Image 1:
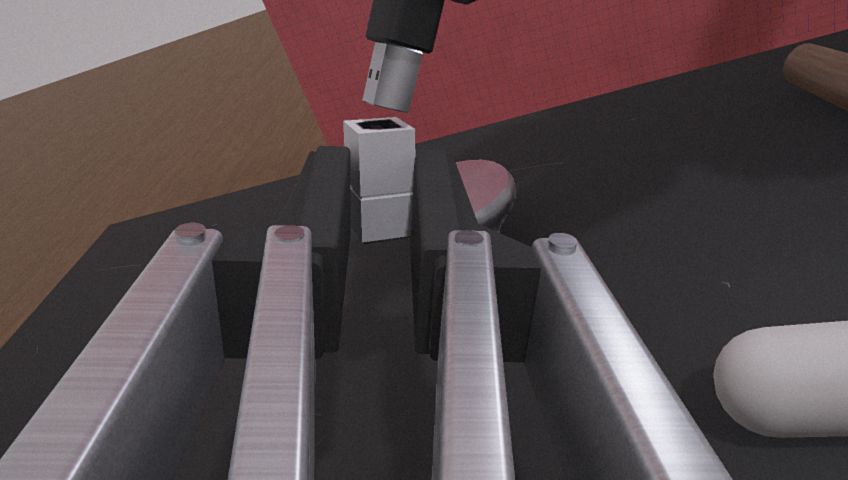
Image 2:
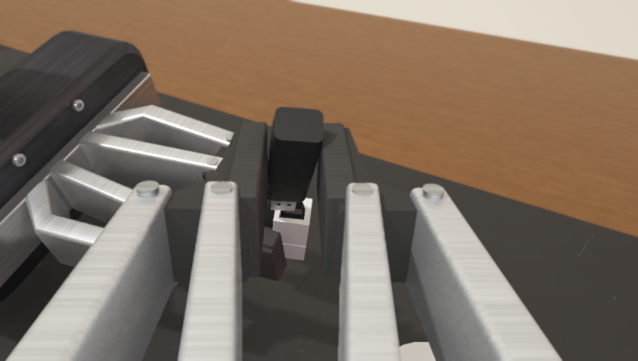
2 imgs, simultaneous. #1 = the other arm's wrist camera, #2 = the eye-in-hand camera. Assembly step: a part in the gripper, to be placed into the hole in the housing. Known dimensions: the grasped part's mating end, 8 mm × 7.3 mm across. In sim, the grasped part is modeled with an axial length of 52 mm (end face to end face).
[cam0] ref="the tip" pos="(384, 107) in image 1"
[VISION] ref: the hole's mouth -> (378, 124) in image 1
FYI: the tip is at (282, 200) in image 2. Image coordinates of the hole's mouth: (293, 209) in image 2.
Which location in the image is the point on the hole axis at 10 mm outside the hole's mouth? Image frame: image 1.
(377, 75)
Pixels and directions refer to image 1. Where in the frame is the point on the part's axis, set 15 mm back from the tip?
(401, 30)
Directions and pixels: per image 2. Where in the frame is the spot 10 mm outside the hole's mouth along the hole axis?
(295, 191)
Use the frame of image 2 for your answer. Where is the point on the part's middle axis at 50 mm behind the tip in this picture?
(298, 128)
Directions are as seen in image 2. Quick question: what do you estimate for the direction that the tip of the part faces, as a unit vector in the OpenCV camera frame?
[-0.14, 0.41, 0.90]
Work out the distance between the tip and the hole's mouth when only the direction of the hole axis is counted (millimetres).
4 mm
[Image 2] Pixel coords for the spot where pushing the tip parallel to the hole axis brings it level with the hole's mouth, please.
(282, 208)
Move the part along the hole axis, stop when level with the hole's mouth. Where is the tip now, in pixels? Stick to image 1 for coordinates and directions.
(384, 128)
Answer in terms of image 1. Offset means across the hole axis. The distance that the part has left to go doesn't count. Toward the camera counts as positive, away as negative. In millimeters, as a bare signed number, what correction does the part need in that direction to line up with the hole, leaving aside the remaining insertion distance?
-4
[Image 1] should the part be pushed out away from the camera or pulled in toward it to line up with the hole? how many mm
pushed out away from the camera, 4 mm
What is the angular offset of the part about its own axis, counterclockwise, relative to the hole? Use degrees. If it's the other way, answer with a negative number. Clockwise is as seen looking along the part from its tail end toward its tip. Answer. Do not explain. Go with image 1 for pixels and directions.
6
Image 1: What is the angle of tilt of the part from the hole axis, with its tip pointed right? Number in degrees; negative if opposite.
-14
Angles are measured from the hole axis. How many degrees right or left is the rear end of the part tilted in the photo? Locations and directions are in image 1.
14° right.
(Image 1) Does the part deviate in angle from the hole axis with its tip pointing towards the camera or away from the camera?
towards
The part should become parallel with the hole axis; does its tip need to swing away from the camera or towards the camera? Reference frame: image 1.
away
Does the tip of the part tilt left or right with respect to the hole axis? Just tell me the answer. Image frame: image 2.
left
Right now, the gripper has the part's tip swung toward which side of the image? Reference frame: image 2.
Left
